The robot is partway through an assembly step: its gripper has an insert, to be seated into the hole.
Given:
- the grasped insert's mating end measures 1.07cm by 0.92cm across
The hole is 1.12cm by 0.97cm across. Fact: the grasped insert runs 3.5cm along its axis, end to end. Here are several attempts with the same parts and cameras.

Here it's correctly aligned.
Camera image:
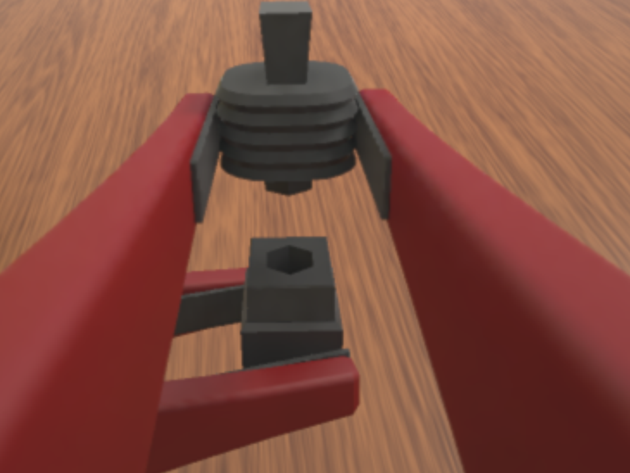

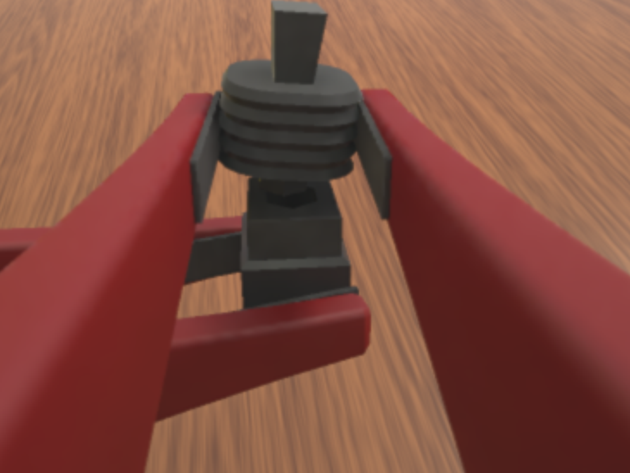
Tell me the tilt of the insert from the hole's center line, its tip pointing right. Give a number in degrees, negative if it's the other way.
-6
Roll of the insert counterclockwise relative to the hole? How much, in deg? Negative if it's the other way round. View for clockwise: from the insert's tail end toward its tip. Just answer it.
0
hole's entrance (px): (291, 195)
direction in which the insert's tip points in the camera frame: [-0.07, 0.95, 0.31]

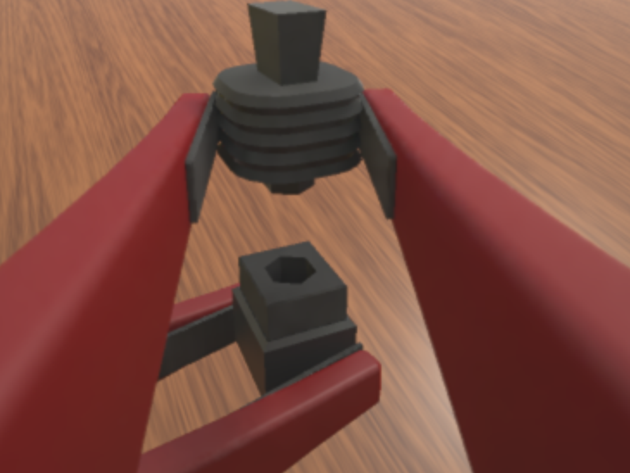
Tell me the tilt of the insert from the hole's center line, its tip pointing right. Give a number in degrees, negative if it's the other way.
0
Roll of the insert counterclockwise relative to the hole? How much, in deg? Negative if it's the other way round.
0
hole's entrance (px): (290, 269)
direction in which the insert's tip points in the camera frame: [0.03, 0.95, 0.32]

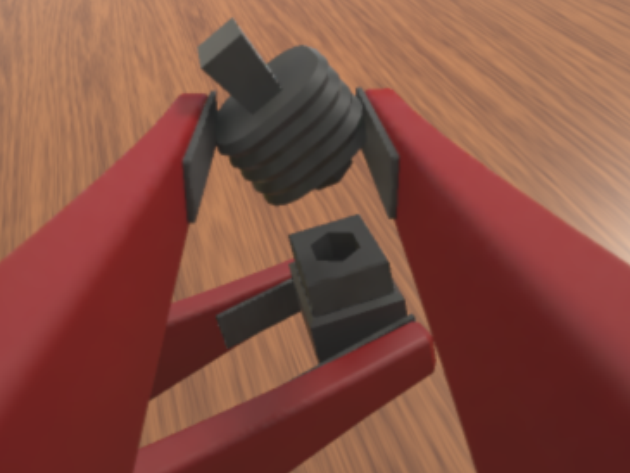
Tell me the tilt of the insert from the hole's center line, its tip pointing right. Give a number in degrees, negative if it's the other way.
26
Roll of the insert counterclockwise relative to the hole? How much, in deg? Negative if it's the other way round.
0
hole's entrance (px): (335, 246)
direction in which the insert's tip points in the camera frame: [0.62, 0.70, 0.36]

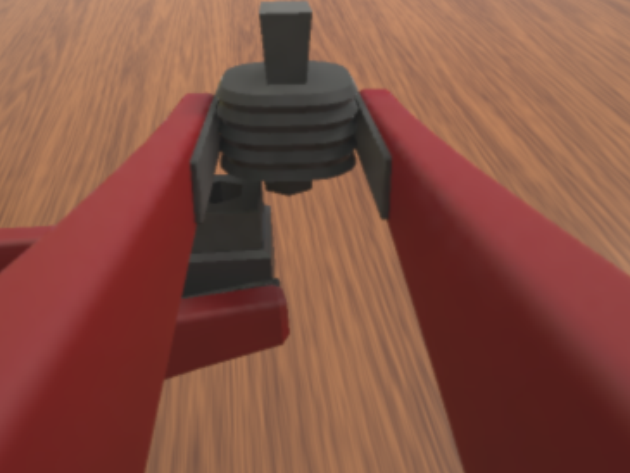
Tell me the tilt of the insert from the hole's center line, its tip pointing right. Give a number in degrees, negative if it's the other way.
-2
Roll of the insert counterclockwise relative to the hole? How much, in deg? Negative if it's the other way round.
0
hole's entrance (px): (217, 191)
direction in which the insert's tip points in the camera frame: [0.03, 0.95, 0.32]

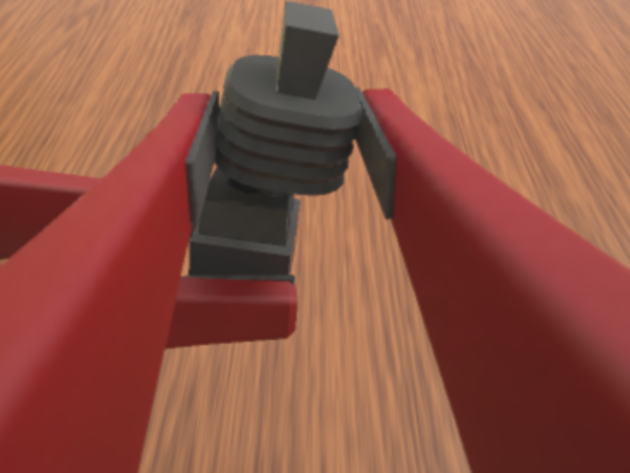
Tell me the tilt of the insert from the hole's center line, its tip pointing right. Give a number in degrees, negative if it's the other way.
-7
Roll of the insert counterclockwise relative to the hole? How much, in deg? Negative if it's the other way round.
7
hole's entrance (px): (251, 180)
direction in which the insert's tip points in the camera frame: [-0.19, 0.88, 0.44]

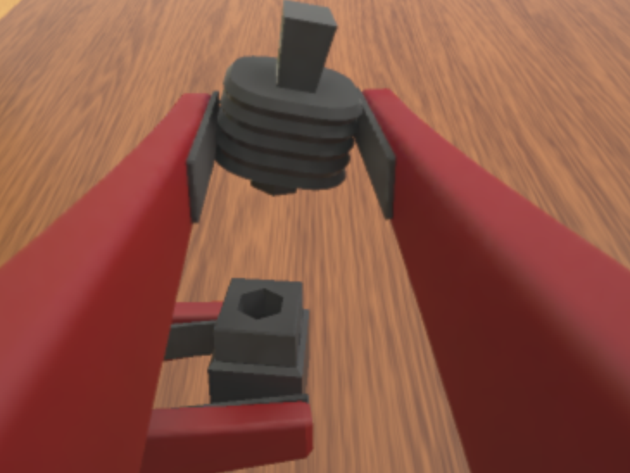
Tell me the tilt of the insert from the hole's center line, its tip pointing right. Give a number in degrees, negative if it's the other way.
-12
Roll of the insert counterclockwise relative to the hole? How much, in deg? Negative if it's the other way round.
7
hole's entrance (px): (260, 303)
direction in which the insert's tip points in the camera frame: [-0.18, 0.91, 0.37]

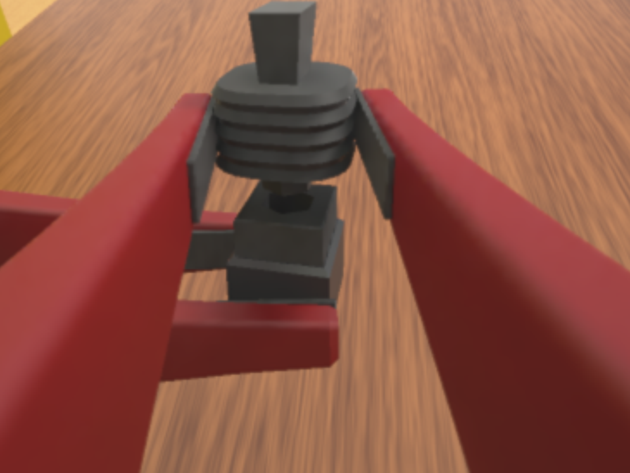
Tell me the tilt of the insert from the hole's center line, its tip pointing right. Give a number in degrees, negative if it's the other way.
0
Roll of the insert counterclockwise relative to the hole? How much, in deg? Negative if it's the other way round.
0
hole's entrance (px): (288, 201)
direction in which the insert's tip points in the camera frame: [0.03, 0.95, 0.32]
